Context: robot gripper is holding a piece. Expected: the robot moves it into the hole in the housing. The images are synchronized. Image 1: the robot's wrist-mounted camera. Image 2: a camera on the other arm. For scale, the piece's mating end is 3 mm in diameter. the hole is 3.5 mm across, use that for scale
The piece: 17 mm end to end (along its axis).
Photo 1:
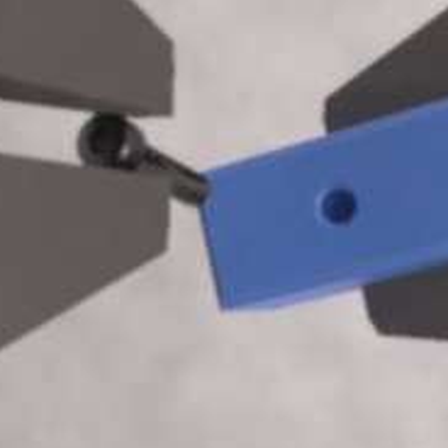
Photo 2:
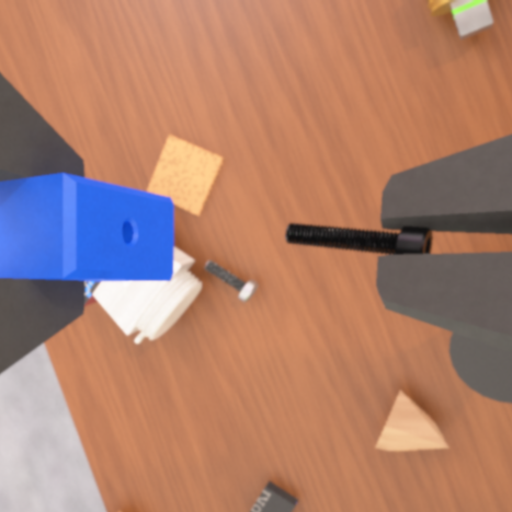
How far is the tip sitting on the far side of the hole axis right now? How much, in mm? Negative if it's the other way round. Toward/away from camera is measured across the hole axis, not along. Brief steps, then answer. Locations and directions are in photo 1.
Photo 1: tip at [196, 191], hole at [336, 206]
Photo 2: tip at [289, 233], hole at [130, 232]
Let g be the gap along the axis, d the offset away from photo 1's camera, and s the offset downward in photo 1
s ≈ 0.5 mm
In photo 1 it looks 11.7 mm out along the axis: 0.34 g + 0.94 d = 11.7
In photo 2 it looks 21.7 mm out along the axis: 0.84 g + 0.47 d + 0.26 s = 21.7
Solving: g = 23.5 mm, d = 4.0 mm
Answer: 4.0

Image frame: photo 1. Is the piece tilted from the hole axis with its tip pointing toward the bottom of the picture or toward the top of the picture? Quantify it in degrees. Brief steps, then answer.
Tip at [196, 191]
10 mm back along its center line: [144, 163]
If it were straight, that would be at [142, 183]
The difference has a component of 20.5 px toward the top of the picture
At about 12.76 px/mm, that's 20.5 / 12.76 = 1.6 mm
Its rear end leans asin(1.6 / 10) = 9° that way, so its tip points toward the bottom of the picture
Answer: 9° down
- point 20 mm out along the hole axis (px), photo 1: [256, 194]
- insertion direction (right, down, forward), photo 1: [0.47, 0.01, 0.88]
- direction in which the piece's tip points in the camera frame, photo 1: [0.46, 0.17, 0.87]
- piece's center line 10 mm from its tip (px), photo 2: [365, 240]
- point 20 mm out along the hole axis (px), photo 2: [255, 224]
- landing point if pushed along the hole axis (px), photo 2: [143, 241]
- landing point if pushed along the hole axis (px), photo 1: [295, 205]

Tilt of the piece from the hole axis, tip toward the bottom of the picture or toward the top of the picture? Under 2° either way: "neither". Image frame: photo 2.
up

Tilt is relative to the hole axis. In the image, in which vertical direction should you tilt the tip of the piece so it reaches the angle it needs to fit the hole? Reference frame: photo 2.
Down
